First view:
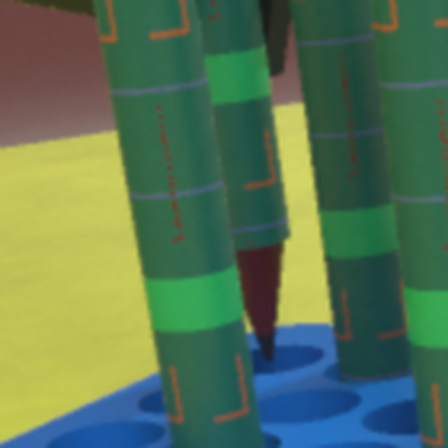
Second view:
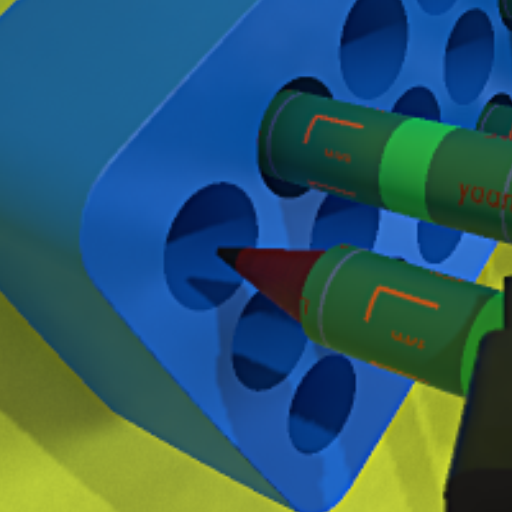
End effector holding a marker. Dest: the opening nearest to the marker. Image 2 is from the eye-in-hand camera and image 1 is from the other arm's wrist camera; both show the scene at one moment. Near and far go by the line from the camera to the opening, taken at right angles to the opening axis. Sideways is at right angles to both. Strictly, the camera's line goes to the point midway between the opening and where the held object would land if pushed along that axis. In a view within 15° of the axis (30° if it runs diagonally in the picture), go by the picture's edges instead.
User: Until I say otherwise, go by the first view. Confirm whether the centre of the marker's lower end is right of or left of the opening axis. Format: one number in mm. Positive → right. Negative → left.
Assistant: -0.6
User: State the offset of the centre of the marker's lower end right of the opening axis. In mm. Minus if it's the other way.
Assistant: -0.6
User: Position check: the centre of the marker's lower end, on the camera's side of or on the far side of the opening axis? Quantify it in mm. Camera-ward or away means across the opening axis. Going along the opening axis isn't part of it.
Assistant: 1.4 mm to the camera's side
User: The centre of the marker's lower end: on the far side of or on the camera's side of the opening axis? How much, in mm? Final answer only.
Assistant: 1.4 mm to the camera's side
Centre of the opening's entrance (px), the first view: (272, 359)
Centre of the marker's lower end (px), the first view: (269, 361)
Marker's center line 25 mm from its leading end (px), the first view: (249, 225)
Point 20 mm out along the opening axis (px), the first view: (256, 252)
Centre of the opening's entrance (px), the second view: (212, 247)
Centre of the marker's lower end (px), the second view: (219, 251)
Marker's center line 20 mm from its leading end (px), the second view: (321, 289)
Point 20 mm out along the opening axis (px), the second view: (314, 285)
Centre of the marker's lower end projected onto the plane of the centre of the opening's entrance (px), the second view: (218, 251)
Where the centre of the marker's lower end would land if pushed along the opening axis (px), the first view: (269, 362)
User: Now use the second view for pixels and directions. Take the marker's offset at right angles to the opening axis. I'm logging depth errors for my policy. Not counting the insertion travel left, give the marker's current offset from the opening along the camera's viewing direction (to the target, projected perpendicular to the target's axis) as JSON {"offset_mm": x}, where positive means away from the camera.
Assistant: {"offset_mm": 1.5}
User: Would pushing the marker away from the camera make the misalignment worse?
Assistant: Yes
